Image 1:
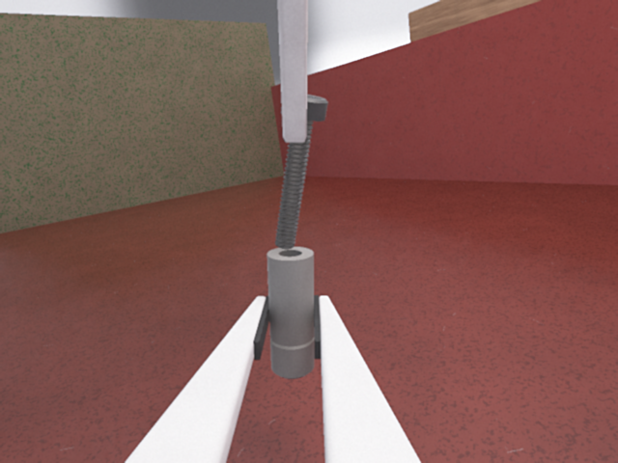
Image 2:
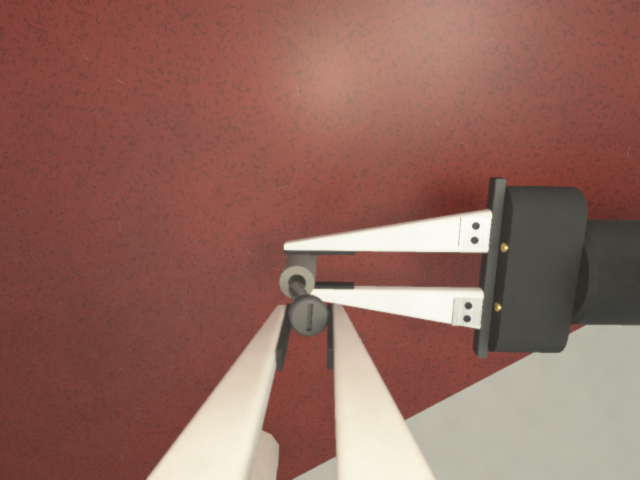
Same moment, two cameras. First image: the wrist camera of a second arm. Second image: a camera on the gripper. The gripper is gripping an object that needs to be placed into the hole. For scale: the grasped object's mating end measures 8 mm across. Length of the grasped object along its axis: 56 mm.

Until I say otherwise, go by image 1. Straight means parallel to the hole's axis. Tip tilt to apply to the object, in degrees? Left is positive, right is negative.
-9°
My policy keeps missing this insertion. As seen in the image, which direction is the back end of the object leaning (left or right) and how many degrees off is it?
Right, 9 degrees
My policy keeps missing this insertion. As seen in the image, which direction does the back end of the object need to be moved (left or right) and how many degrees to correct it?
Left, 9 degrees
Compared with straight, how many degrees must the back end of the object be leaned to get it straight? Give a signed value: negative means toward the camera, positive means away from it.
+10°
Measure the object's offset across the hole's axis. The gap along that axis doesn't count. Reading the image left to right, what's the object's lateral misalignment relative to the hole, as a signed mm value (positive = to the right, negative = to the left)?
-2.2 mm
